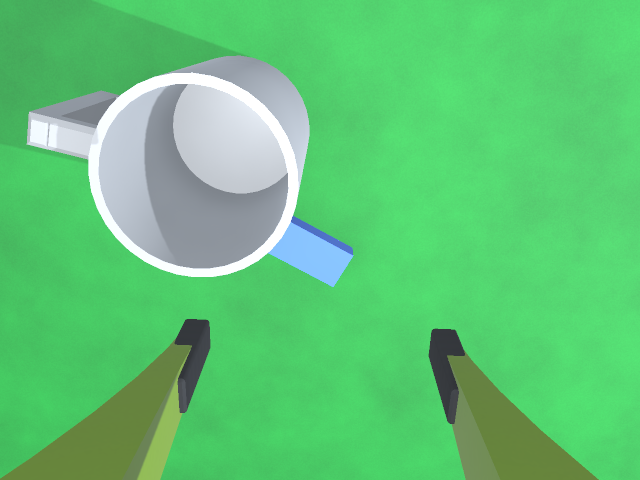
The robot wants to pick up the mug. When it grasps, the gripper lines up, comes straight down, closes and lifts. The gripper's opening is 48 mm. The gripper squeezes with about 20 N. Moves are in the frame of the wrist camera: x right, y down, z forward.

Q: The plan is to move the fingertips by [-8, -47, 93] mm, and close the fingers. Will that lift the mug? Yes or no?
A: Yes
